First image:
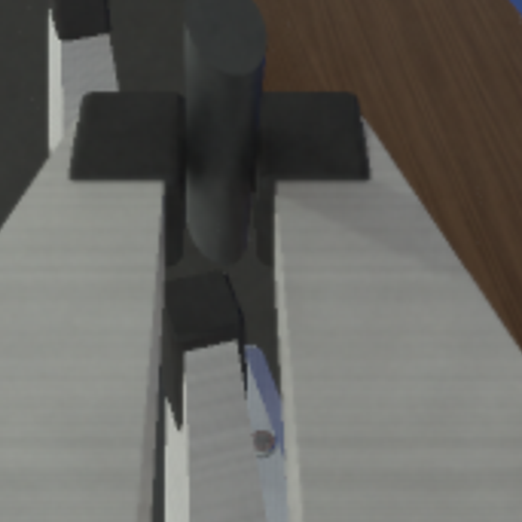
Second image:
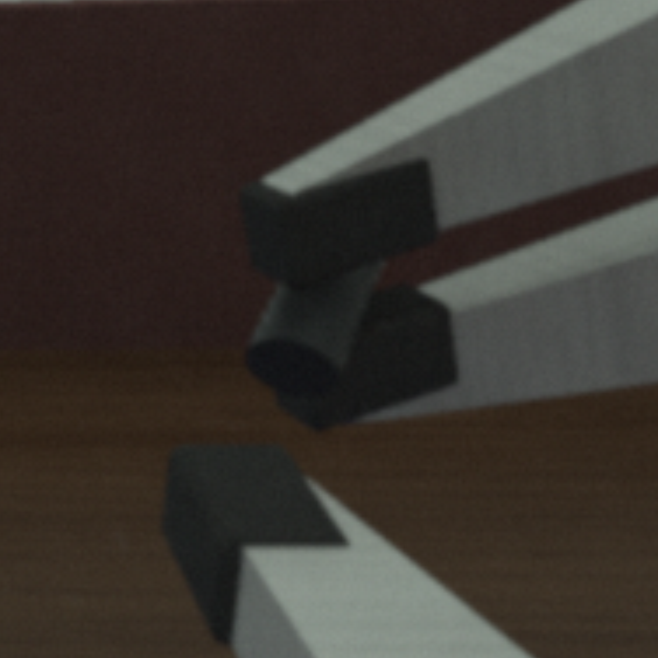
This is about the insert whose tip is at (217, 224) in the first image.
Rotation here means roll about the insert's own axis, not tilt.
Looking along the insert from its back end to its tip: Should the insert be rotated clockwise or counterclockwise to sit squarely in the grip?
clockwise
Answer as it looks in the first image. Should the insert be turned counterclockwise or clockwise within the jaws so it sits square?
clockwise
